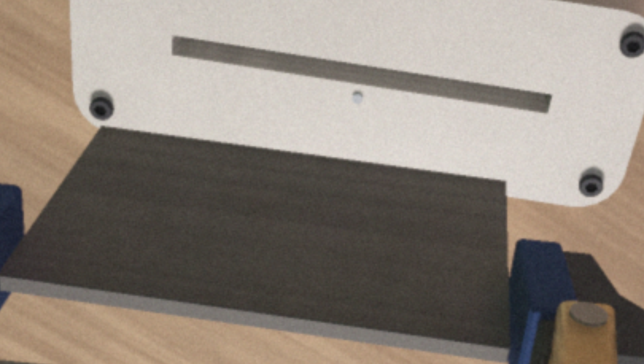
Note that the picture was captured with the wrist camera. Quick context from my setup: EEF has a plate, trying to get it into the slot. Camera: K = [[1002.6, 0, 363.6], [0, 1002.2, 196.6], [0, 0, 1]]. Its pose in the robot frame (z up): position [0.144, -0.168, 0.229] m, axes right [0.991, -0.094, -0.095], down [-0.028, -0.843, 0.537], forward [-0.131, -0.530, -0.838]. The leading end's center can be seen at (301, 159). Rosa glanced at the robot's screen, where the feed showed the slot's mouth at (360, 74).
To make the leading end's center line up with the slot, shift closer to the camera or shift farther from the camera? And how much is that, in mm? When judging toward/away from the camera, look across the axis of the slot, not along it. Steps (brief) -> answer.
Leading end at (301, 159), slot at (360, 74)
Gap along the axis ≈ 20.8 mm
Pushed straight in, it lands at (318, 101)
Its miss has a component of 36.7 px farther from the camera
Scale that way ≈ 4.96 px/mm
Offset = 36.7 / 4.96 = 7.4 mm
Answer: Closer, 7.4 mm
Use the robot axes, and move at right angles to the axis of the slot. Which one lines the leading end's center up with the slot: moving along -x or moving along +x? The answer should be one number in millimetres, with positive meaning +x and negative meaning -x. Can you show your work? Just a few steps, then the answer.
Move right ≈ 6.0 mm, along [0.94, -0.33, 0.00]
Move farther from the camera ≈ -7.4 mm, along [-0.33, -0.94, 0.00]
x: 6.0 × 0.94 + -7.4 × -0.33 = 8.1 mm
Answer: 8.1
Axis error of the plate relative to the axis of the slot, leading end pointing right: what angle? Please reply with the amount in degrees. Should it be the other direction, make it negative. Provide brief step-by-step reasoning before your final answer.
Leading end at (301, 159)
30 mm back along its center line: (267, 267)
If it were straight, that would be at (270, 268)
The difference has a component of 3.1 px left
At about 7.2 px/mm, that's 3.1 / 7.2 = 0.4 mm
Its tail end leans asin(0.4 / 30) = 1° that way, so its leading end points right
Answer: 1
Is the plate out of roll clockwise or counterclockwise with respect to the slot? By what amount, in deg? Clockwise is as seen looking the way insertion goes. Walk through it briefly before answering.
Across its leading end, its midline runs from (103, 132) to (504, 187)
Matched to the slot, that would run from (102, 126) to (503, 192)
So it's rolled about 2° counterclockwise
Answer: Counterclockwise, 2°
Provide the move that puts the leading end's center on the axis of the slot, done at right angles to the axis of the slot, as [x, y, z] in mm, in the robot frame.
[8.1, 5.0, 0.0]
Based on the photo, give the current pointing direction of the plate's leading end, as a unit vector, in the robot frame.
[0.01, -0.01, -1.00]
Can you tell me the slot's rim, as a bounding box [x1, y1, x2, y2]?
[171, 35, 552, 113]
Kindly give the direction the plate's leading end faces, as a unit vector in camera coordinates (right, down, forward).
[0.11, -0.53, 0.84]
